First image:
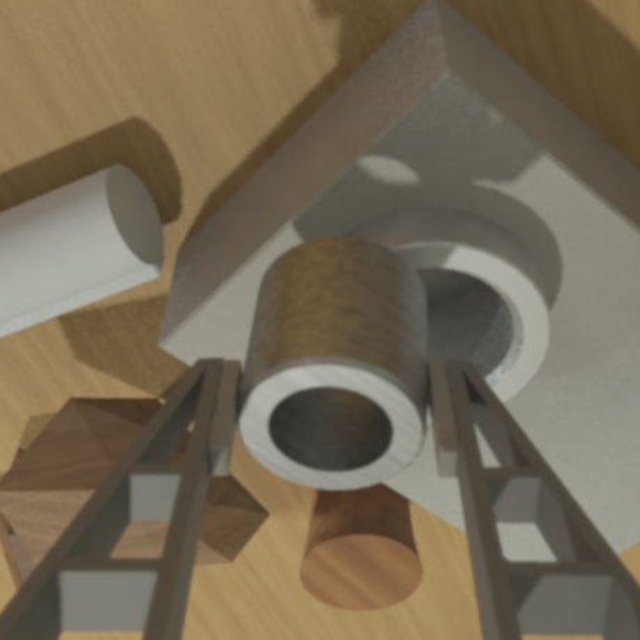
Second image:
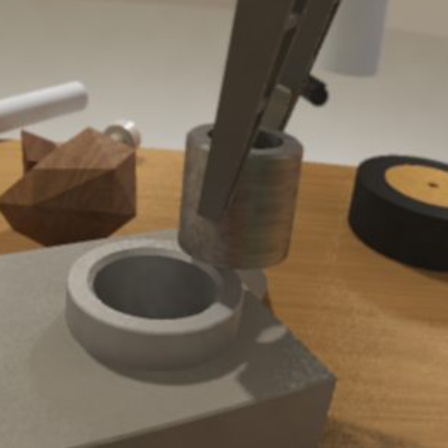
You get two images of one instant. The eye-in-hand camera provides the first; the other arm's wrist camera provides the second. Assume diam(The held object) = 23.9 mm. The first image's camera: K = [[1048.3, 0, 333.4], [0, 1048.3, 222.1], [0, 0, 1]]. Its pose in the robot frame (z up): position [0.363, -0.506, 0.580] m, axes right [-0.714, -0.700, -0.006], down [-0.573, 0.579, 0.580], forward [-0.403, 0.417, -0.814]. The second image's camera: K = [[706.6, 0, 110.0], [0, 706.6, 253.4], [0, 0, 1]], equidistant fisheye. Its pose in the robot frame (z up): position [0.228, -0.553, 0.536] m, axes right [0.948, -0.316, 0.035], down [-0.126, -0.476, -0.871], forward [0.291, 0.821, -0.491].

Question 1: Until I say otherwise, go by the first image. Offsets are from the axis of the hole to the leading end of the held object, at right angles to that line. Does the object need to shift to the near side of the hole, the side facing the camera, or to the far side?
far
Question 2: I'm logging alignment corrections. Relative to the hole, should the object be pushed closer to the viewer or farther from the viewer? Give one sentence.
It should be pushed farther from the viewer.
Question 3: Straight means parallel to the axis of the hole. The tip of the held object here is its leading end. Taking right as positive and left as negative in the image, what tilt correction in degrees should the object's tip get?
-4°
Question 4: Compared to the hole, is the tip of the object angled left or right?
Right.
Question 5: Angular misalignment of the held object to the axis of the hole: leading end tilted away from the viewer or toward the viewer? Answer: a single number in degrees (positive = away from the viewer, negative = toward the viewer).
-1
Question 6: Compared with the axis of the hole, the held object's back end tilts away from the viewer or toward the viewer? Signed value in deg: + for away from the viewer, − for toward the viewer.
1
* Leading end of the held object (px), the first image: (342, 303)
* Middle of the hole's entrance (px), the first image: (429, 340)
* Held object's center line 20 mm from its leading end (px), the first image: (332, 409)
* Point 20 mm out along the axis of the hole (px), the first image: (440, 439)
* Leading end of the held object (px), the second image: (233, 244)
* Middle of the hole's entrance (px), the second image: (155, 280)
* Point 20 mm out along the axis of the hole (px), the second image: (162, 191)
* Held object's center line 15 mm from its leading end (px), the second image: (241, 177)
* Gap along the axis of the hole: 0.55 cm
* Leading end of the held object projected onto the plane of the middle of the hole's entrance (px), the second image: (230, 266)
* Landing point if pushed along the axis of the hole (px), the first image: (342, 279)
